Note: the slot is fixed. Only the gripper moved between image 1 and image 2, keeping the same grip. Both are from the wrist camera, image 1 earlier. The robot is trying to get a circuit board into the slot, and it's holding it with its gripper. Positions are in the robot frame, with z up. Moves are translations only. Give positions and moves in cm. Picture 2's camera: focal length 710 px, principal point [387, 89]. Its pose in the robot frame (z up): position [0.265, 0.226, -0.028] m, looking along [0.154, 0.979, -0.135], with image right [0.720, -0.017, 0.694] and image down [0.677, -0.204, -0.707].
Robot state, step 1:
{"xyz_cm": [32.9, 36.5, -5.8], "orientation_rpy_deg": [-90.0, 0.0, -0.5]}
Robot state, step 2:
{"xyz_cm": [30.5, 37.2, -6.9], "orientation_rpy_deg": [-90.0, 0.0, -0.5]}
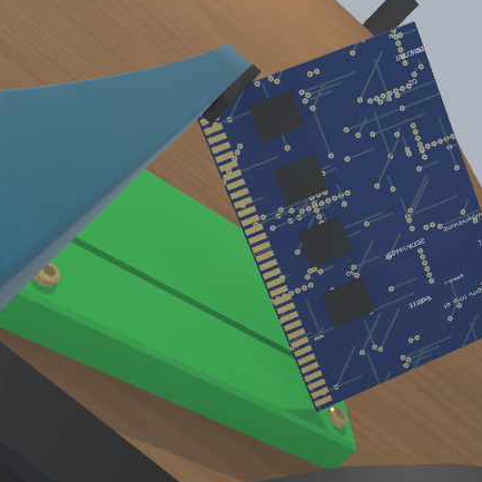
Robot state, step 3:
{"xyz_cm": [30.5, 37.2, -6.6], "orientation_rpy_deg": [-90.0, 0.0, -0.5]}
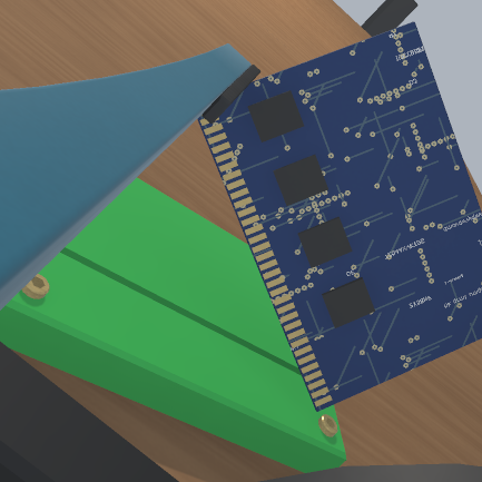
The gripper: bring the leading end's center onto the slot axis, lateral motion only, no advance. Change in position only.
[-0.1, 0.1, 0.0]

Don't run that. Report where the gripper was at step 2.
[30.5, 37.2, -6.9]

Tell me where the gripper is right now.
[30.5, 37.2, -6.6]

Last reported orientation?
[-90.0, 0.0, -0.5]
